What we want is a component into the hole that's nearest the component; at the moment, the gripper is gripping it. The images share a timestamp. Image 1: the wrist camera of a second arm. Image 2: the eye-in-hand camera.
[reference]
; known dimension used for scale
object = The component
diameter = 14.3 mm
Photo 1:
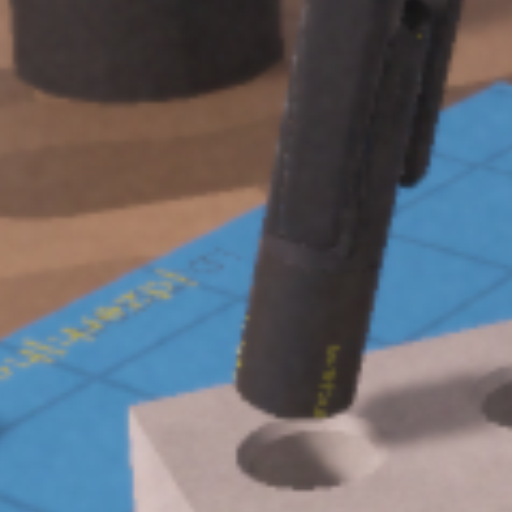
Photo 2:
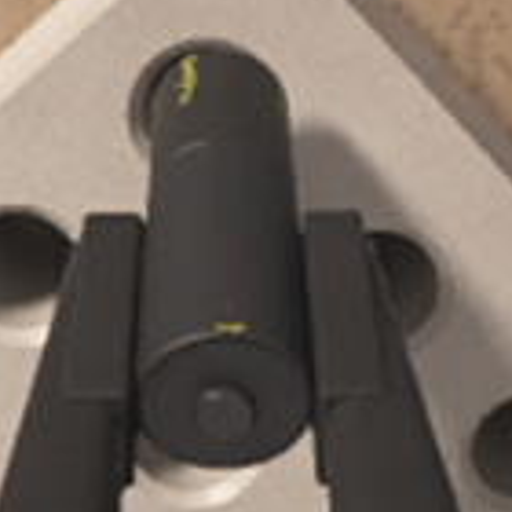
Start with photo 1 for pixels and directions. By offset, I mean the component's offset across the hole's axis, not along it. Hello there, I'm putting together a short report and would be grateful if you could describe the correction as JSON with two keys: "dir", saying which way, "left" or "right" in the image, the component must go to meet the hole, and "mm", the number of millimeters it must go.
{"dir": "right", "mm": 1.9}
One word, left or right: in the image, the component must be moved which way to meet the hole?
right
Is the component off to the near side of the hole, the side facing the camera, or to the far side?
far
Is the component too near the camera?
No
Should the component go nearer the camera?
Yes
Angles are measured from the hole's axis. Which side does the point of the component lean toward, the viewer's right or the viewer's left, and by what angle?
The viewer's left, 12°
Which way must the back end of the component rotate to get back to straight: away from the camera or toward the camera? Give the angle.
Away from the camera, 5°
